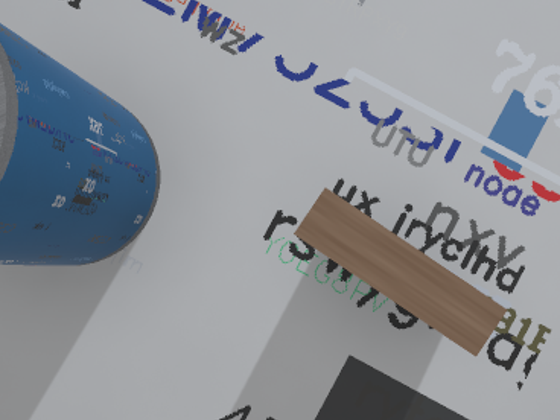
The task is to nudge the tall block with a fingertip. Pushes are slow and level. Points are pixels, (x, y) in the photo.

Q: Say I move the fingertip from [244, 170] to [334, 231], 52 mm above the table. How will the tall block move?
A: It slides along with almost no turn.
